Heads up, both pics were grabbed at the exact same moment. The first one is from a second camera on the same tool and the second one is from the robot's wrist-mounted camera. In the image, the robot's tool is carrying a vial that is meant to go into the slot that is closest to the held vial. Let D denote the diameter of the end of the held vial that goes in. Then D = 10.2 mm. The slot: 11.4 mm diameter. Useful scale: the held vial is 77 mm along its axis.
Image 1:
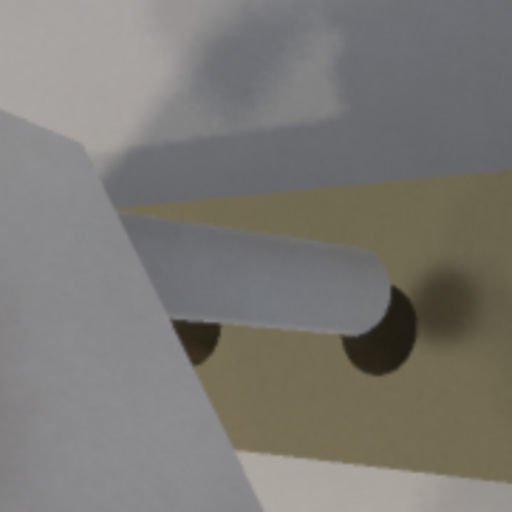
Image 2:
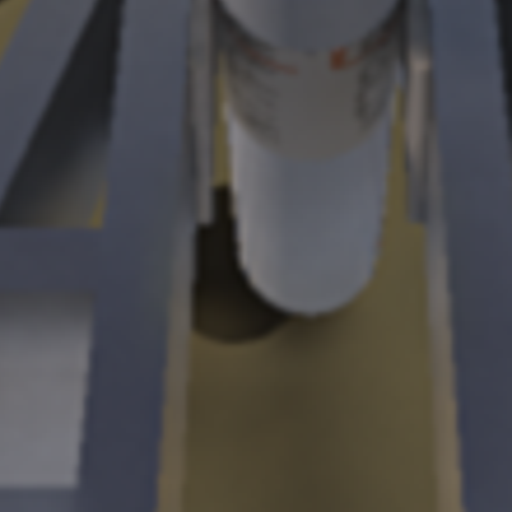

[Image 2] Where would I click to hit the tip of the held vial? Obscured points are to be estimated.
x=309, y=241
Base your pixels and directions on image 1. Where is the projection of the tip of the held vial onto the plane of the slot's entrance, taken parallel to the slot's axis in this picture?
x=402, y=299
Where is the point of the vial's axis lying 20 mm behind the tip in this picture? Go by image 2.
x=309, y=161
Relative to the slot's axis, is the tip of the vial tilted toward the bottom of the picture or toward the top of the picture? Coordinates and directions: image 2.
Down
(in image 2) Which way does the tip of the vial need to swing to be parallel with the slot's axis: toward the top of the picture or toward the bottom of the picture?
Up
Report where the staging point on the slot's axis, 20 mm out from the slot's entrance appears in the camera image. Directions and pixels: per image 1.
x=267, y=313
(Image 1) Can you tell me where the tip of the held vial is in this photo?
x=360, y=291
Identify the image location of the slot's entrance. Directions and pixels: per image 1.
x=378, y=329
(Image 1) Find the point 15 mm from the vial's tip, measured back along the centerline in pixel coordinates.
x=263, y=280
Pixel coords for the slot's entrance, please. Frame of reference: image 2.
x=234, y=262
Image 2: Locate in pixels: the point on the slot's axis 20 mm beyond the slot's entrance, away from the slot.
x=251, y=206
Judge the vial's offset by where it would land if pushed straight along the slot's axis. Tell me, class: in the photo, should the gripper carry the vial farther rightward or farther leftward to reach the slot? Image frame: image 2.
It should carry it farther leftward.
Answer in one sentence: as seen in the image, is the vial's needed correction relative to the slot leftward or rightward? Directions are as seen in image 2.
Its needed correction is leftward.
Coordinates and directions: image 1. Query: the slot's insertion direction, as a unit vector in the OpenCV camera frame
[0.76, 0.13, 0.63]
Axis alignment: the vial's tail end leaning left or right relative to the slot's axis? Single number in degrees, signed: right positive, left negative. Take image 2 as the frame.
-5
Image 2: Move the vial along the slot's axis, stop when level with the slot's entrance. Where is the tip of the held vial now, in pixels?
x=300, y=262
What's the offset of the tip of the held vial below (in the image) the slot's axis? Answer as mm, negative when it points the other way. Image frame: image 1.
-4.1
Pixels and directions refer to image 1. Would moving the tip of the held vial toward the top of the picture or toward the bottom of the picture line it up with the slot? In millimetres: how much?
4.1 mm down
